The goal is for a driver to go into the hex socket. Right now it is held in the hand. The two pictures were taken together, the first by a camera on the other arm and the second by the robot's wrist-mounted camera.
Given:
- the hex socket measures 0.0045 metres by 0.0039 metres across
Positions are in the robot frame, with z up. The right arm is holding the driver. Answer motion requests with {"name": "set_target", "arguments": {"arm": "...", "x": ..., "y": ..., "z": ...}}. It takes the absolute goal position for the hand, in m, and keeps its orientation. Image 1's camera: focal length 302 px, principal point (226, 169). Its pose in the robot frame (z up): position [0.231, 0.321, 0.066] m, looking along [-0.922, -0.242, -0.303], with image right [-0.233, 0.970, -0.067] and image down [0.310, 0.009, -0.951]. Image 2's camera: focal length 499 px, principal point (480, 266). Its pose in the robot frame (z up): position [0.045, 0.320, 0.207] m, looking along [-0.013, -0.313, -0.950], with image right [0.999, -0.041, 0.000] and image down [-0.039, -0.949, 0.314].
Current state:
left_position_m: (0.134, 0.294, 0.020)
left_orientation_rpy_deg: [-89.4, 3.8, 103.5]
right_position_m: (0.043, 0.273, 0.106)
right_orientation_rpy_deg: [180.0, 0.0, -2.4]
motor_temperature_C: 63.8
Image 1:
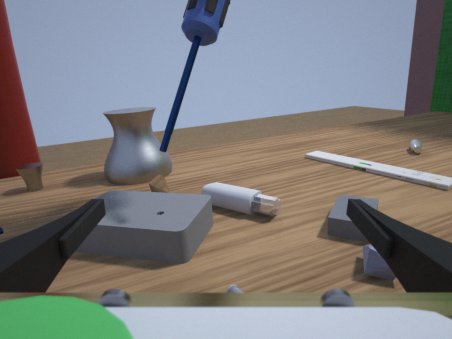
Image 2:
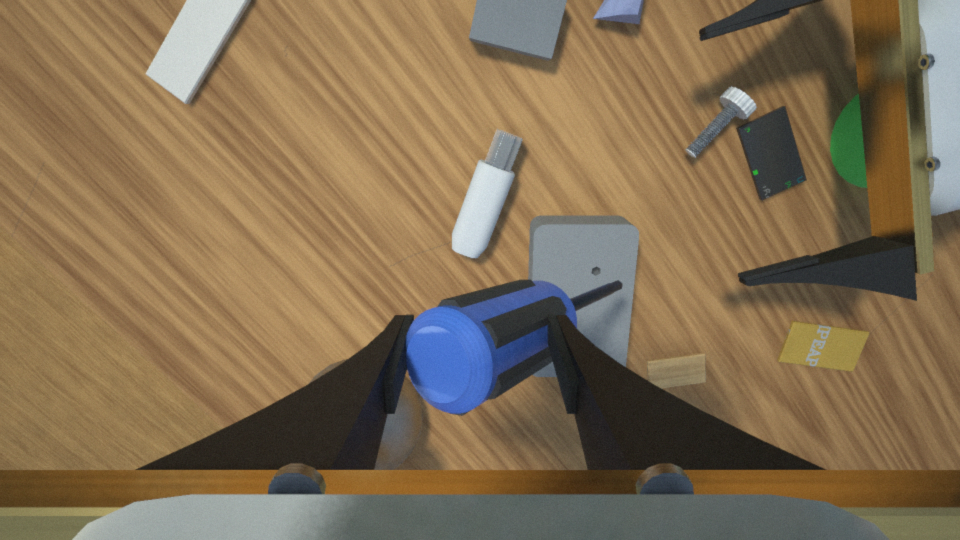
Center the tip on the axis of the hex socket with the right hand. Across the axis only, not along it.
{"name": "set_target", "arguments": {"arm": "right", "x": 0.043, "y": 0.267, "z": 0.106}}
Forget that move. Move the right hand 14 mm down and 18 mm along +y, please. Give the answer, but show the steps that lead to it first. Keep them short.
Now at (0.043, 0.273, 0.106)
Move by (0.000, 0.018, -0.014)
x: 0.043 + 0.000 = 0.043
y: 0.273 + 0.018 = 0.291
z: 0.106 - 0.014 = 0.092
Final answer: {"name": "set_target", "arguments": {"arm": "right", "x": 0.043, "y": 0.291, "z": 0.092}}
